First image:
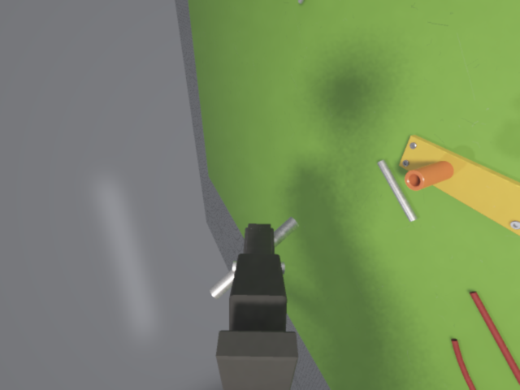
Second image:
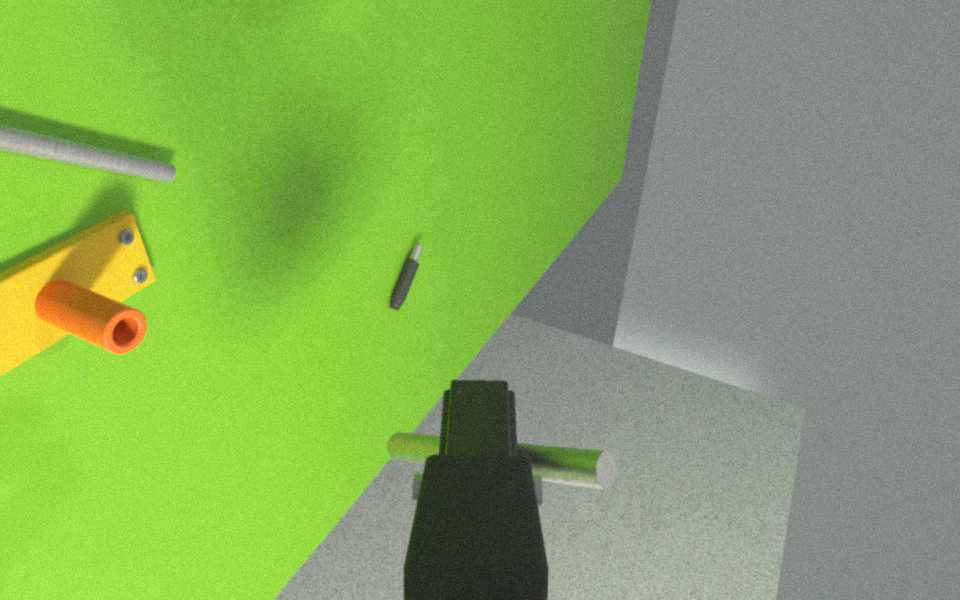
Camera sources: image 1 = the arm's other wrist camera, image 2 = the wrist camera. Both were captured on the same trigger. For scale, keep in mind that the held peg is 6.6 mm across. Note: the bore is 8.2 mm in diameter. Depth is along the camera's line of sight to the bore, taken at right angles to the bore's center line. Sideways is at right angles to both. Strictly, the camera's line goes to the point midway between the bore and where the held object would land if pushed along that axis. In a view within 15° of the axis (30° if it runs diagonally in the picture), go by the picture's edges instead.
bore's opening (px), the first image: (413, 180)
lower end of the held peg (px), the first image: (294, 221)
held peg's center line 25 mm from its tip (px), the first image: (259, 253)
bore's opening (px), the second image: (127, 331)
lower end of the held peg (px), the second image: (398, 446)
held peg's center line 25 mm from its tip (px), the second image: (477, 455)
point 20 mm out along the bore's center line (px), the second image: (178, 354)
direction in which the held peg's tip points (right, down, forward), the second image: [-0.74, 0.07, 0.67]
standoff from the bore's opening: 90.4 mm
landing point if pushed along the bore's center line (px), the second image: (128, 329)
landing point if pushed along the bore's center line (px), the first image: (412, 180)
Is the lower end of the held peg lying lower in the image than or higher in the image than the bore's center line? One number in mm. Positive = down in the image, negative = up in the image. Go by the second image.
-0.7
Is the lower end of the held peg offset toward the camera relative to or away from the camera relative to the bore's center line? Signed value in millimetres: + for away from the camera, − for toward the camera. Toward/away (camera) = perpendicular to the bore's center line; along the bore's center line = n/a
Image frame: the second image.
0.0
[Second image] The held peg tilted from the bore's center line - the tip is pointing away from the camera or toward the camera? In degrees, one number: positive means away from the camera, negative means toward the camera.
+27
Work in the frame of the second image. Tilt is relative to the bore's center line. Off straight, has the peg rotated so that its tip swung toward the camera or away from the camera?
Away from the camera
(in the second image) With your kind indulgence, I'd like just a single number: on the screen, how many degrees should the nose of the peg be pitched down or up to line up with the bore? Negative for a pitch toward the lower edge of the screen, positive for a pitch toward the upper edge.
+11°
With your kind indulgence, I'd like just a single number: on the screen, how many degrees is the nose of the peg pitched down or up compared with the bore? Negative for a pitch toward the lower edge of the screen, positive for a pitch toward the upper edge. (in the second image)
-11°
